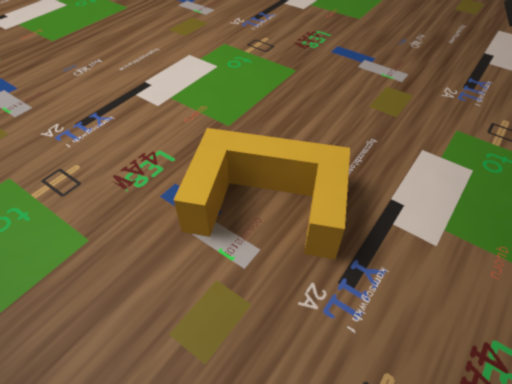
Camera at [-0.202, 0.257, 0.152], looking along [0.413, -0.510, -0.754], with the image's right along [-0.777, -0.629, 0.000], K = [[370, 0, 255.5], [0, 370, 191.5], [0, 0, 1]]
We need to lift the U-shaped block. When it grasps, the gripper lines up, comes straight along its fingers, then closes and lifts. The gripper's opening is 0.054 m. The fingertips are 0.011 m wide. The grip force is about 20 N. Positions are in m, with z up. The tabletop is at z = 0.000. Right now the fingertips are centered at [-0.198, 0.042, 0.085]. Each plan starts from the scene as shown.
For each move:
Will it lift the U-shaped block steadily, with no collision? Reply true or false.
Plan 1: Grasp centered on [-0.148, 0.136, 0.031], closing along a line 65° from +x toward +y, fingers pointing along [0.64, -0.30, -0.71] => false
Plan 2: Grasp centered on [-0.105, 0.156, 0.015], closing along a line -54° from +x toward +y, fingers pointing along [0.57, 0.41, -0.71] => true
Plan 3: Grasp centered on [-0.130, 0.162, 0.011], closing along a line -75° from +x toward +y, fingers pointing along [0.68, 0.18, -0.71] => false
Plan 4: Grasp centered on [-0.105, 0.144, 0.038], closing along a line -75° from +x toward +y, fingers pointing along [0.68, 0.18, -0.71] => false
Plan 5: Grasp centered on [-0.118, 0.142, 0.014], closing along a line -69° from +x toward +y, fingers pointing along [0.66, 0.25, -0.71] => true
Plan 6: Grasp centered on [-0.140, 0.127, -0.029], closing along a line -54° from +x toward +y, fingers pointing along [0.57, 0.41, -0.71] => false
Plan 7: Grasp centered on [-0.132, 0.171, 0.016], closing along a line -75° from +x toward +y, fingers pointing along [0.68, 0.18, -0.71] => false
